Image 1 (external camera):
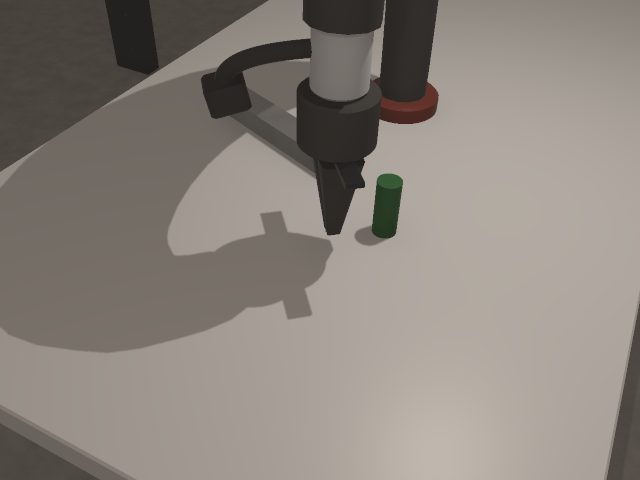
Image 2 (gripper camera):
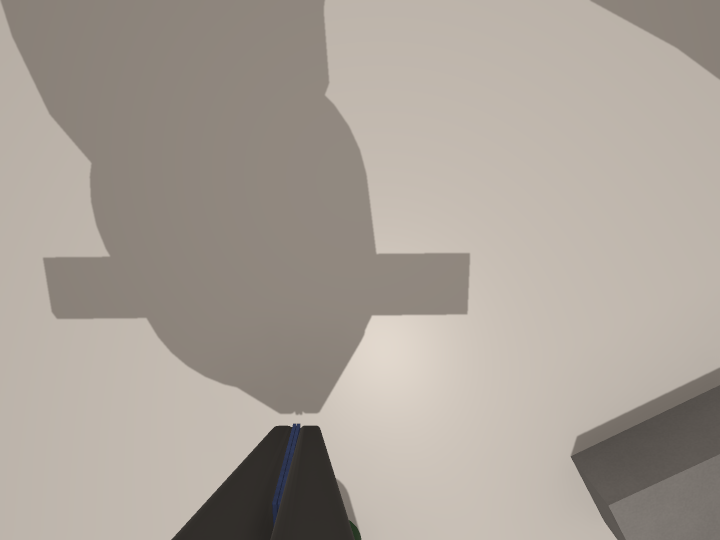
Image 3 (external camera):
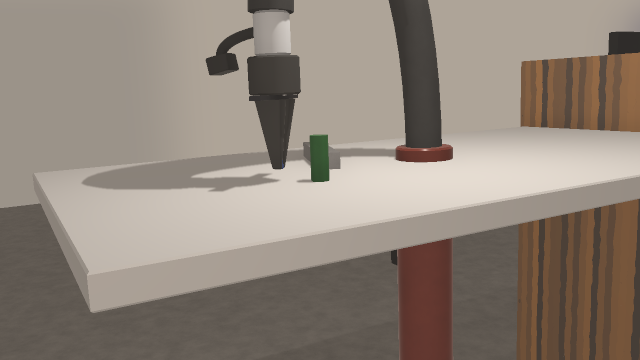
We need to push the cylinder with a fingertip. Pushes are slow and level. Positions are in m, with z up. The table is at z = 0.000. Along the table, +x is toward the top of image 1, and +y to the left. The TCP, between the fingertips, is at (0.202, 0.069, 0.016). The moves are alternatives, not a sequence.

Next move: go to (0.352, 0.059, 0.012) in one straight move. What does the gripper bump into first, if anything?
The steel bar

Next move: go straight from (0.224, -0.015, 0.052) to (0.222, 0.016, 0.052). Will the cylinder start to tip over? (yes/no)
yes

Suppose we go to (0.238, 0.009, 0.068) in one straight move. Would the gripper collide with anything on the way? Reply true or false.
true
